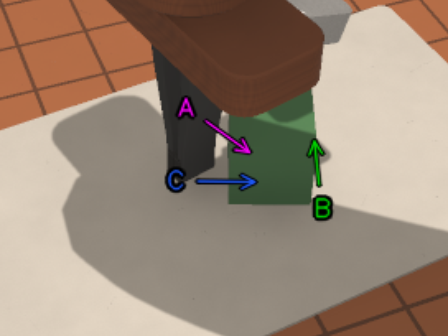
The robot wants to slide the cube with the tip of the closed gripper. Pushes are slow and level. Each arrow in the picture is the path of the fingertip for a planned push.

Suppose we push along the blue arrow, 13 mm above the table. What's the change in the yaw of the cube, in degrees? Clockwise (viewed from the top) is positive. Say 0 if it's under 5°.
-37

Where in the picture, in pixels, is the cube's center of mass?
(270, 146)

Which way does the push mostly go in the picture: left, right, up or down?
right

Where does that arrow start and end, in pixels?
From (197, 181) to (254, 182)
